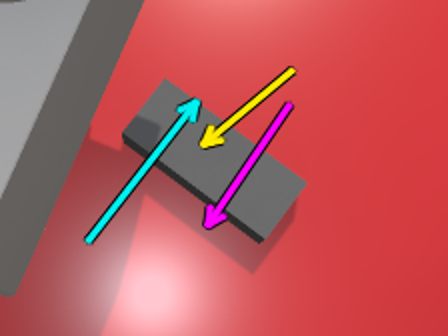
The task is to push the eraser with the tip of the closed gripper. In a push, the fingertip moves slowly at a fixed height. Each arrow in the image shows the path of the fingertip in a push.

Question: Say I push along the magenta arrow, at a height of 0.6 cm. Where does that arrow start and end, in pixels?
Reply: From (289, 105) to (207, 225)

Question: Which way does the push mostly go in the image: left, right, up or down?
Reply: down

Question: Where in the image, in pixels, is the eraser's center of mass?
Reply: (212, 161)

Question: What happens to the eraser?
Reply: It slides, and turns clockwise by about 55° (seen from above).
